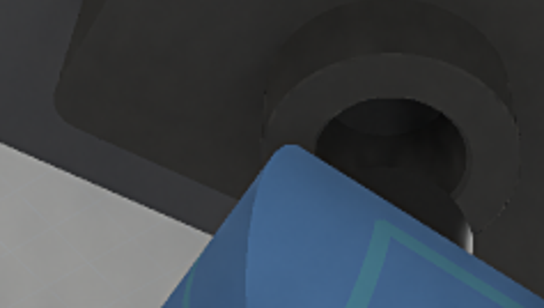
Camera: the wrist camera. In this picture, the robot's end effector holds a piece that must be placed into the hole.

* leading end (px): (394, 226)
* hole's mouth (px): (390, 162)
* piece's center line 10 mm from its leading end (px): (377, 291)
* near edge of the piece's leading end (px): (391, 167)
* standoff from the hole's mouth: 16.2 mm
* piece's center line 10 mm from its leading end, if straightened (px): (398, 292)
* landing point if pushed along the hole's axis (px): (389, 135)

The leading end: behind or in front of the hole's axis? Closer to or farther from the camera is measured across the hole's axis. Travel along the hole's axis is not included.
in front

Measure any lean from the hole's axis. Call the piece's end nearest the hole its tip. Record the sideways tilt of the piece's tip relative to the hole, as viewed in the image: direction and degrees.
Right, 14°

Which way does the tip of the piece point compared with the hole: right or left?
Right
